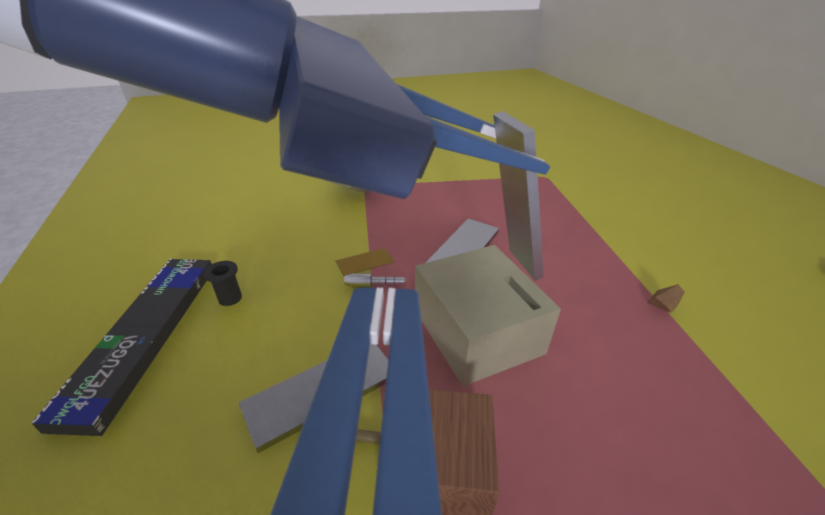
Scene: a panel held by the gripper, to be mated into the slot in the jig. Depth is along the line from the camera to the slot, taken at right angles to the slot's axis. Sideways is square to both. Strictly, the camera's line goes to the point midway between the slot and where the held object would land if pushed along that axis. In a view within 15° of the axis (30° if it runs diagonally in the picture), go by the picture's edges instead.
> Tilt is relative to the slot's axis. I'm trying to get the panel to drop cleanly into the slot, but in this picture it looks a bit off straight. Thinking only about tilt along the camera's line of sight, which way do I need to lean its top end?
Away from the camera
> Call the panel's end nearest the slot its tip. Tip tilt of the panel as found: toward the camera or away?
As found, the tip is tilted 5° away from the camera.
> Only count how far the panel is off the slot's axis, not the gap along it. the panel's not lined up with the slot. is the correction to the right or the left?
to the right
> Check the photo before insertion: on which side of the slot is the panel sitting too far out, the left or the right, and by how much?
The left, 1.3 mm
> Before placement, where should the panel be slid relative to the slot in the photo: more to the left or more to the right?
It should be slid more to the right.
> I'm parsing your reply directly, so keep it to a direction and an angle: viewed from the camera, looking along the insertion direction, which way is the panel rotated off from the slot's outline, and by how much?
clockwise 9°
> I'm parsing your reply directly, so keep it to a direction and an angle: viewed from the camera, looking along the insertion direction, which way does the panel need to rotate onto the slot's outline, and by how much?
counterclockwise 9°
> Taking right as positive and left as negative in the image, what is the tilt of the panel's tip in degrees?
13°
